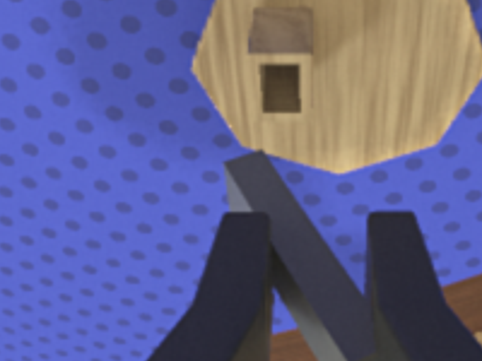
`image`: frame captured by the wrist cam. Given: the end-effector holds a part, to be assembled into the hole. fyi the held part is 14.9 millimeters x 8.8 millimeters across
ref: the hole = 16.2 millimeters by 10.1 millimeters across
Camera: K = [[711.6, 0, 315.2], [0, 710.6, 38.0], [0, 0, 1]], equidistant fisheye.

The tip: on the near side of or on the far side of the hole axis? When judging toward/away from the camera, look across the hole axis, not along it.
Near side
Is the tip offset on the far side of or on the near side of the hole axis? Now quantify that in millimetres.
Near side, 3 mm
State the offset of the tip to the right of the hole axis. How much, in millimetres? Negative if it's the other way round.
-7
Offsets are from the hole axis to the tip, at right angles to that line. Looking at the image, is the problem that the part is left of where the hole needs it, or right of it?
It's left of it.
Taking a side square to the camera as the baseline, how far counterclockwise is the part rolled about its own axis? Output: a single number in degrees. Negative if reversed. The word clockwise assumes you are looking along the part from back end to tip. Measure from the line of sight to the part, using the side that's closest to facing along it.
-18
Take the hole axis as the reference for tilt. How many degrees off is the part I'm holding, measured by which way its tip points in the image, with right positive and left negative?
-26°
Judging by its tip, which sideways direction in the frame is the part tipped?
Left
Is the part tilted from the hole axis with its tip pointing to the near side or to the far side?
Far side
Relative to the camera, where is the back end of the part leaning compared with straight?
Toward the camera
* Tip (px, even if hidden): (243, 178)
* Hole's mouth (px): (280, 89)
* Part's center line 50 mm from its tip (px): (358, 357)
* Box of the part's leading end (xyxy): [225, 150, 260, 204]
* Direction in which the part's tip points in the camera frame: [-0.45, -0.48, 0.75]
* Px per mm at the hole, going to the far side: 3.0
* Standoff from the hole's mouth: 35 mm
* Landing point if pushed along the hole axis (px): (254, 76)
